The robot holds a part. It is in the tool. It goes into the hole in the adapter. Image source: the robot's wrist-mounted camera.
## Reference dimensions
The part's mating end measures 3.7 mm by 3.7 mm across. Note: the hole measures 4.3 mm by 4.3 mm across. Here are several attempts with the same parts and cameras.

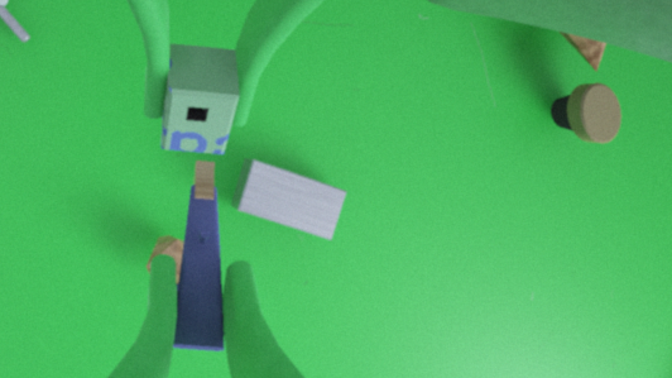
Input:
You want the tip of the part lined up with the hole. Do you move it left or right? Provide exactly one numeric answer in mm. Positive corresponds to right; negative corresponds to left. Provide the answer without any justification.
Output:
-1
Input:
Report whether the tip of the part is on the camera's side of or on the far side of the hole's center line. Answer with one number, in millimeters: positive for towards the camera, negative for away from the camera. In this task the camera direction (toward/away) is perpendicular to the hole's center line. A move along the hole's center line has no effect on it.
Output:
3
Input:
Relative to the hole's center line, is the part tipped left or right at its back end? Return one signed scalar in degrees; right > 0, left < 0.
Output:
-2
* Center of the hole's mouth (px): (197,114)
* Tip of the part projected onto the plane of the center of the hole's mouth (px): (202,106)
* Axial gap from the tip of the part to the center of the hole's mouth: 17 mm

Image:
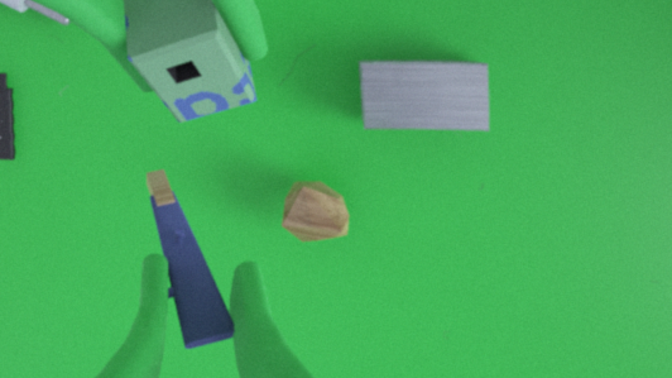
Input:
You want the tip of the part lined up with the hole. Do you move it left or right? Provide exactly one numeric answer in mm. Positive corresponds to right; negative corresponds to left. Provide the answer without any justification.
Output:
7
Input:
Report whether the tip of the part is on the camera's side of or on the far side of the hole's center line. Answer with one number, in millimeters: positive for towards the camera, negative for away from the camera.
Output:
-33
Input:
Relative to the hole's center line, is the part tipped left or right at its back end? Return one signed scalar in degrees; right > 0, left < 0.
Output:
13
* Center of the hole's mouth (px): (184,72)
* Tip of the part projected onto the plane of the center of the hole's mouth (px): (154,172)
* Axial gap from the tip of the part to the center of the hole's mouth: 1 mm

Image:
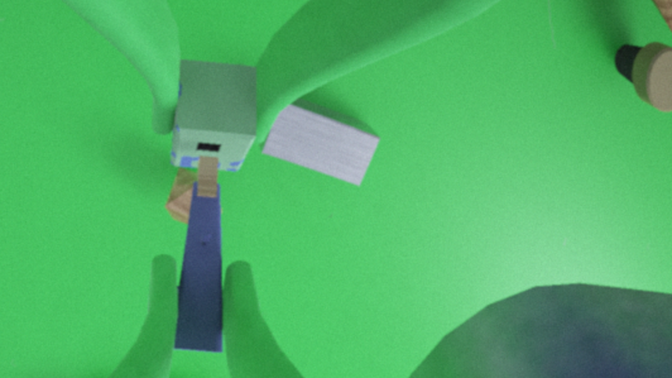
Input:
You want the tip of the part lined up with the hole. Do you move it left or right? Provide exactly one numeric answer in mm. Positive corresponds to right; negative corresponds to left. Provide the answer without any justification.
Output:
0
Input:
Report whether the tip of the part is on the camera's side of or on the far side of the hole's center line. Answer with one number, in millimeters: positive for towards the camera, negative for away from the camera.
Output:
0
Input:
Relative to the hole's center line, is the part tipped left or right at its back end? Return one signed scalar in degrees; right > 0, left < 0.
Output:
0
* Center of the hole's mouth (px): (208,147)
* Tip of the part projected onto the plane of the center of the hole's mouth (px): (208,147)
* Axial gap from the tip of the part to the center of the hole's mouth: 3 mm

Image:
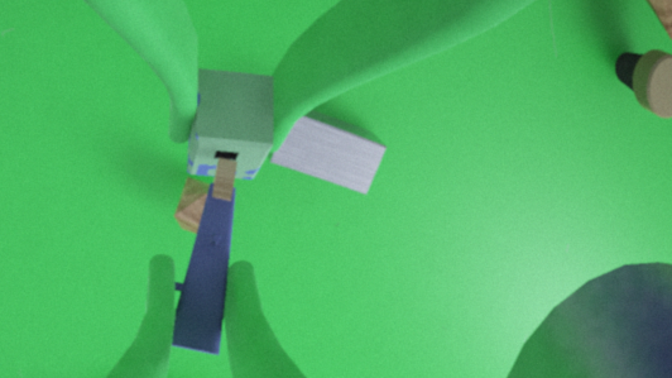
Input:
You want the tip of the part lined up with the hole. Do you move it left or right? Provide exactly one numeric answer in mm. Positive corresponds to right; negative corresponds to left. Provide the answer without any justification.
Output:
0
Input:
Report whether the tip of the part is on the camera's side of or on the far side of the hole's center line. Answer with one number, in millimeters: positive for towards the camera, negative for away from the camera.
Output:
1
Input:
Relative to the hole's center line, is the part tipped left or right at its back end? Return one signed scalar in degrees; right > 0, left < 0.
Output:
-7
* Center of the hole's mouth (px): (226,155)
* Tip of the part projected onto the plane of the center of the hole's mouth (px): (227,153)
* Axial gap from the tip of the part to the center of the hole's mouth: 2 mm

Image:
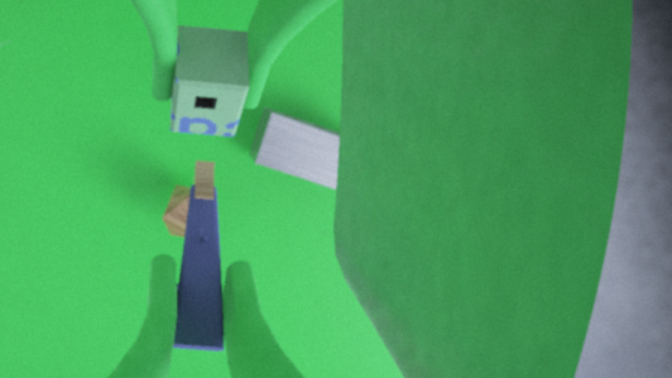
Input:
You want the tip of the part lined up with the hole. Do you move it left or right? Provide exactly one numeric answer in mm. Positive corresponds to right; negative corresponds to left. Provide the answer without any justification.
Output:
0
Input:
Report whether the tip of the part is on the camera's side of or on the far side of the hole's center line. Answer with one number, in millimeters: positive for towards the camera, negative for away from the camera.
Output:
0
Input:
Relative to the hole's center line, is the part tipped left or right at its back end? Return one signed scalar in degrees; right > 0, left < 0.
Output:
0
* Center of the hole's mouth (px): (205,102)
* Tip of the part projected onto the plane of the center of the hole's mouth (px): (205,102)
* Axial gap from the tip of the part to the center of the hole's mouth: 15 mm
